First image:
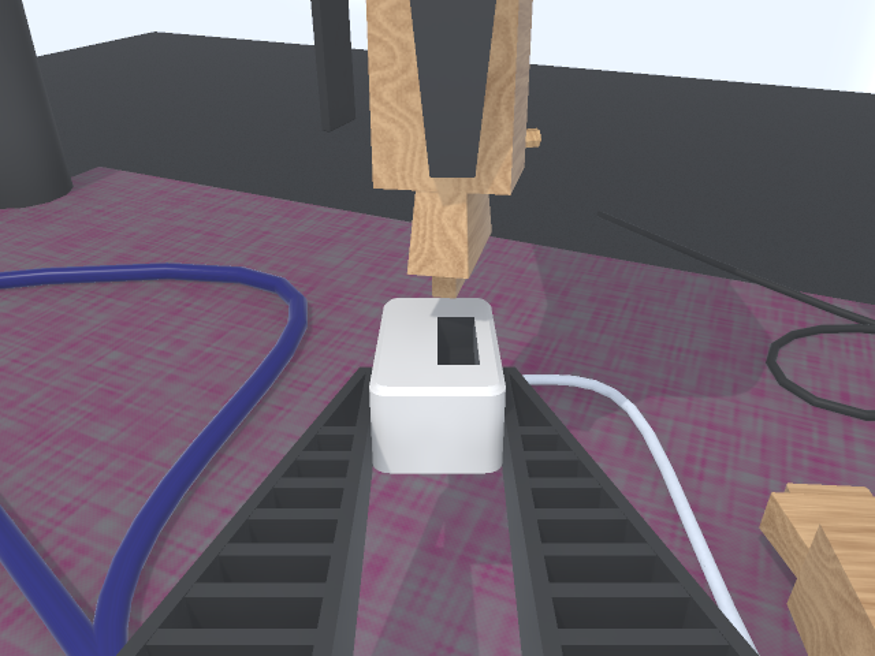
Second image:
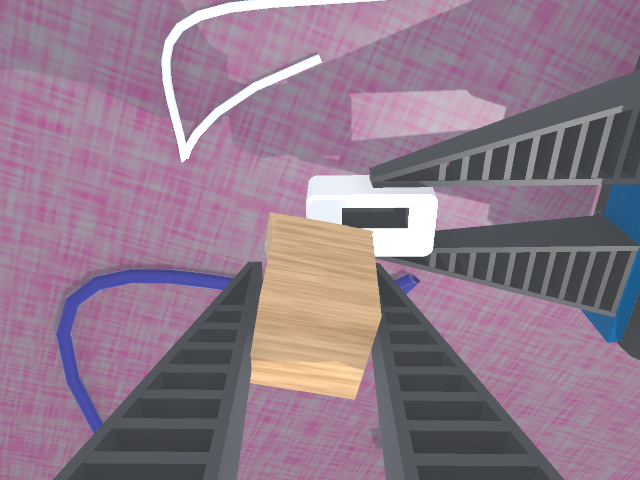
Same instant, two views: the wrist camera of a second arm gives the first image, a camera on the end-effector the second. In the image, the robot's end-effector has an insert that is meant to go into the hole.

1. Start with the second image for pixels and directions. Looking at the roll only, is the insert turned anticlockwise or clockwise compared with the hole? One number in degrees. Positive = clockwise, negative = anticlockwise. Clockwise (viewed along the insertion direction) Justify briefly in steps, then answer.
Across its tip, its midline runs from [291, 222] to [346, 232]
Matched to the hole, that would run from [291, 227] to [347, 227]
So it's rolled about 12° clockwise
Answer: 12
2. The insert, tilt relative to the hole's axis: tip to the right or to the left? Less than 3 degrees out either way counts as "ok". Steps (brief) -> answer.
Tip at [319, 227]
50 mm back along its center line: [311, 338]
If it were straight, that would be at [311, 338]
The difference has a component of 0.0 px to the right
At about 4.54 px/mm, that's 0.0 / 4.54 = 0.0 mm
Its rear end leans asin(0.0 / 50) = 0° that way
Answer: ok
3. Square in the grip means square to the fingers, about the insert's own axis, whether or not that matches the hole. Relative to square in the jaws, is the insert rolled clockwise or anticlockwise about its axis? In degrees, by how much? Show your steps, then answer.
Across its tip, its midline runs from [291, 222] to [346, 232]
Square in the fingers, that would run from [290, 226] to [347, 227]
So it's rolled about 10° clockwise
Answer: 10 degrees clockwise
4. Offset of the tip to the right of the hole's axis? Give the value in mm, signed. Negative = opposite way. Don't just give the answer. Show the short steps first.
Tip at [319, 227], hole at [375, 218]
Gap along the axis ≈ 4.6 mm
Pushed straight in, it lands at [319, 219]
Its miss has a component of 55.5 px to the left
Scale that way ≈ 3.22 px/mm
Offset = 55.5 / 3.22 = 17.2 mm
Answer: -17.2
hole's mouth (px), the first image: [457, 339]
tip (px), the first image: [452, 282]
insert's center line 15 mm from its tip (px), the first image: [453, 210]
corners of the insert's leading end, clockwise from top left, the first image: [450, 268], [470, 269], [455, 298], [432, 296]
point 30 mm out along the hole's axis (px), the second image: [382, 273]
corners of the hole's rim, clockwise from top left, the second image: [341, 207], [409, 207], [407, 228], [341, 228]
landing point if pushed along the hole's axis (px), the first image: [452, 303]
